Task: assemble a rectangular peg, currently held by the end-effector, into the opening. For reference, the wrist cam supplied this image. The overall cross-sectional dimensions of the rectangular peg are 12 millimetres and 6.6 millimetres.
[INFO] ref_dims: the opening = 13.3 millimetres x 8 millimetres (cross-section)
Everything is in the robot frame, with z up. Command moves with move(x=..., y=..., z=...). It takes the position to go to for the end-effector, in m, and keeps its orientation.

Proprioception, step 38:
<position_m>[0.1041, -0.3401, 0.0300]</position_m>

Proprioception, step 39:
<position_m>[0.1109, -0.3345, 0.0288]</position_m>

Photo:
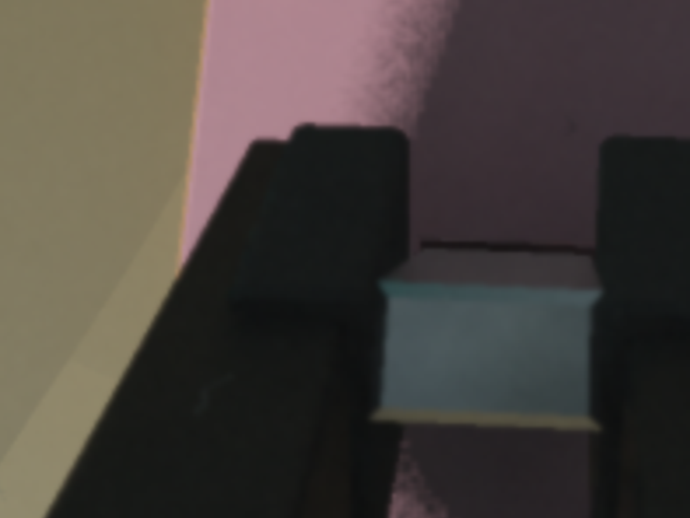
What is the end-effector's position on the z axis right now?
0.0288 m
